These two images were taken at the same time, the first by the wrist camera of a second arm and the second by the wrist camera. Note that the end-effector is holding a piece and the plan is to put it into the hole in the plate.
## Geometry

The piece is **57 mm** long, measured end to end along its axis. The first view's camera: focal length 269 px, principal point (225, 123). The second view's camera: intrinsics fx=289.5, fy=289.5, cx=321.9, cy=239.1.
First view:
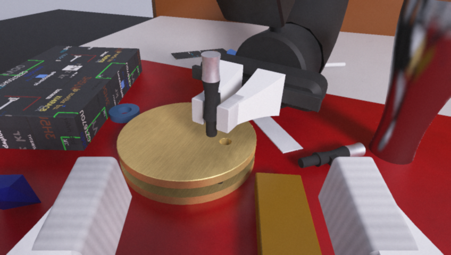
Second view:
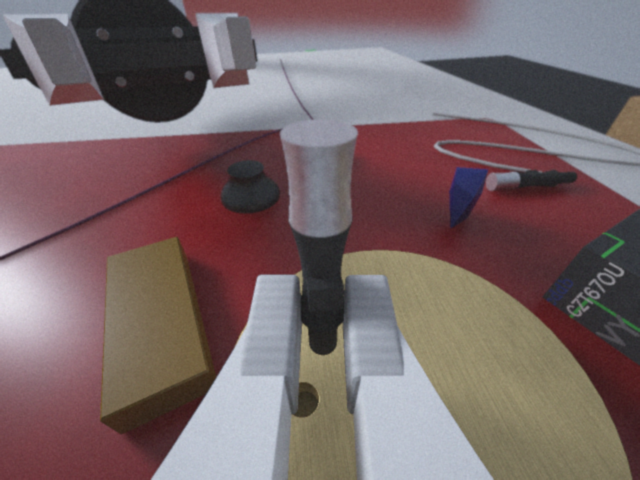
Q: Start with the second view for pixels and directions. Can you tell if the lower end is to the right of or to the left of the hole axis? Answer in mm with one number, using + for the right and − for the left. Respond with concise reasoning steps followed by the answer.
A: Lower end at (323, 342), hole at (302, 399)
Gap along the axis ≈ 10.4 mm
Pushed straight in, it lands at (323, 360)
Its miss has a component of 22.3 px to the right
Scale that way ≈ 3.55 px/mm
Offset = 22.3 / 3.55 = 6.3 mm
Final answer: 6.3
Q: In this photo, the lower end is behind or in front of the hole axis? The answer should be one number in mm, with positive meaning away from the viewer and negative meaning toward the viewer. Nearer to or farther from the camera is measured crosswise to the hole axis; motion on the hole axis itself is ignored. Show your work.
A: The second view: lower end at (323, 342), hole at (302, 399)
The first view: lower end at (211, 134), hole at (225, 141)
Let g be the gap along the axis, d the offset away from the second view's camera, and s the offset to the right in the second view
s ≈ 6.3 mm
In the second view it looks 12.4 mm out along the axis: 0.34 g + 0.94 d - 0.1 s = 12.4
In the first view it looks 4.6 mm out along the axis: 0.82 g - 0.53 d + 0.24 s = 4.6
Solving: g = 10.3 mm, d = 10.1 mm
Final answer: 10.1
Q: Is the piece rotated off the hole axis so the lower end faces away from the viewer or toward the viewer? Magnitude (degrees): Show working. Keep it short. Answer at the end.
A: If it were straight, the piece would be seen about 29° from end-on
It's seen about 31° from end-on
Its upper end leans 31 - 29 = 2° away from the viewer, so its lower end points toward the viewer
Final answer: Toward, 2°
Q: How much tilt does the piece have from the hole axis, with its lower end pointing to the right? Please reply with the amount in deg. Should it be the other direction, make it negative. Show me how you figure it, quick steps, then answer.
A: Lower end at (323, 342)
50 mm back along its center line: (319, 174)
If it were straight, that would be at (322, 181)
The difference has a component of 2.1 px to the left
At about 6.25 px/mm, that's 2.1 / 6.25 = 0.3 mm
Its upper end leans asin(0.3 / 50) = 0° that way
Final answer: 0
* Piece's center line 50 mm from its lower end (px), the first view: (210, 65)
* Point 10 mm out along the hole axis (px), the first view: (226, 130)
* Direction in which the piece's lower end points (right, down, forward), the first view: [-0.02, 0.83, 0.56]
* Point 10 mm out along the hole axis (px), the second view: (300, 383)
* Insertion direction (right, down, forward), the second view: [0.00, 0.74, 0.67]
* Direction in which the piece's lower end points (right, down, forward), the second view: [0.01, 0.77, 0.64]
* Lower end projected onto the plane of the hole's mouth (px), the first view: (211, 146)
